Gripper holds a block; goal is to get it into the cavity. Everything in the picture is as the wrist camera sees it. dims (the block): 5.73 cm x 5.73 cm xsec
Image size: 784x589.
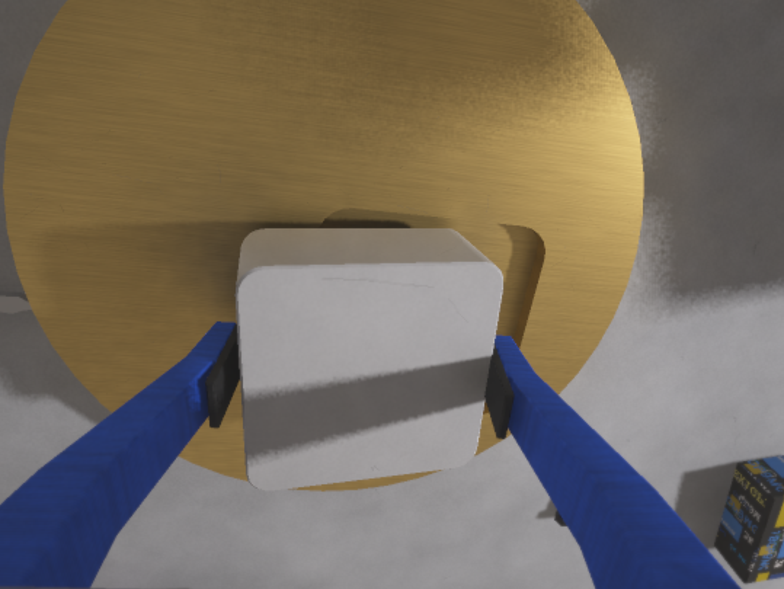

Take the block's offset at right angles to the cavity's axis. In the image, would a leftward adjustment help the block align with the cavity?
No
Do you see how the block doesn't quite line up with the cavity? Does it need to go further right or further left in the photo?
It needs to go further right.
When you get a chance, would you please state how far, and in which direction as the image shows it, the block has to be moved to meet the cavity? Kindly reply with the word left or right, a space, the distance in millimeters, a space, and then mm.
right 18.5 mm
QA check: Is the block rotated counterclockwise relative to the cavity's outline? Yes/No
Yes
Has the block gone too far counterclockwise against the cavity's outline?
Yes
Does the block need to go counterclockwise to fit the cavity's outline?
No
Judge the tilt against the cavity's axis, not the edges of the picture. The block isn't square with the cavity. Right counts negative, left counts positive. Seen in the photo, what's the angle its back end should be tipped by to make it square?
6°
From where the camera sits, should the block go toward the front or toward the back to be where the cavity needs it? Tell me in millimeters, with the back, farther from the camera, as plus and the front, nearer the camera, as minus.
+6.2 mm
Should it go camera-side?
No.
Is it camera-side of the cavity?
Yes.
